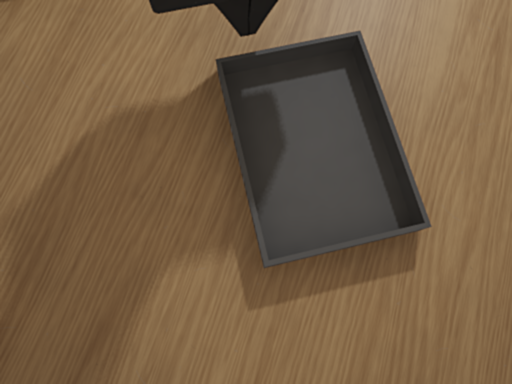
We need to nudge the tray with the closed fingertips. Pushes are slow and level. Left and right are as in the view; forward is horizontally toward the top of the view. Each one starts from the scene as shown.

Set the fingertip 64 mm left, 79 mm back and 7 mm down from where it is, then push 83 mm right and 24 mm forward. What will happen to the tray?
It slides, and turns clockwise by about 20° (seen from above).

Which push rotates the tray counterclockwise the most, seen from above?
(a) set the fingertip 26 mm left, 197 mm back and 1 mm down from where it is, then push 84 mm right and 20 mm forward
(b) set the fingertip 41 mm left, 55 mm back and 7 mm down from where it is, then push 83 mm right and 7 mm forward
(a)

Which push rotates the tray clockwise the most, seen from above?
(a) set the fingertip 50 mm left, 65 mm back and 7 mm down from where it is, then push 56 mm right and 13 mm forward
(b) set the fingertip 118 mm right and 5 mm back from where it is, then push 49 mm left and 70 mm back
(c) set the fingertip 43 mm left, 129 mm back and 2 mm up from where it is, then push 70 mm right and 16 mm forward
(a)

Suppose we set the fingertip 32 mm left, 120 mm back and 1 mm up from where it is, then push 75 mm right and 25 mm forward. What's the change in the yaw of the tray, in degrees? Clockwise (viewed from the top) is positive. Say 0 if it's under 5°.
10

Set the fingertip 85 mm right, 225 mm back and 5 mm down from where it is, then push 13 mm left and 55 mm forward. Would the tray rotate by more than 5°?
No.

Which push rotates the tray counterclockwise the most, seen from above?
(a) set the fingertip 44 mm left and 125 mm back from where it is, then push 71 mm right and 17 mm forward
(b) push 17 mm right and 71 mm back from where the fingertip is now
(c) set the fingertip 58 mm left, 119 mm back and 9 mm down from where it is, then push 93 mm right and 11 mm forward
(b)

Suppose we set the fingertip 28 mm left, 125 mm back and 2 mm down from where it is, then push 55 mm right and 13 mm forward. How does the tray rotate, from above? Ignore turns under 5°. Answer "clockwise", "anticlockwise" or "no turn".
no turn

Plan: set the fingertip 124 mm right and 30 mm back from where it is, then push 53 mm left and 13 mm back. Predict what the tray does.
It slides, and turns counterclockwise by about 20° (seen from above).

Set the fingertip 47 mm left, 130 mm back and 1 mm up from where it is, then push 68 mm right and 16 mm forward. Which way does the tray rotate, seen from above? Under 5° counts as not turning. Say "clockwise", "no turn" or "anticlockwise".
no turn

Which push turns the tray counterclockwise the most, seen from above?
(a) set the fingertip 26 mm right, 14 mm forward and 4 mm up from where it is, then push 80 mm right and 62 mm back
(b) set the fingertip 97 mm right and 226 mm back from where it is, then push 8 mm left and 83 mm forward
(b)
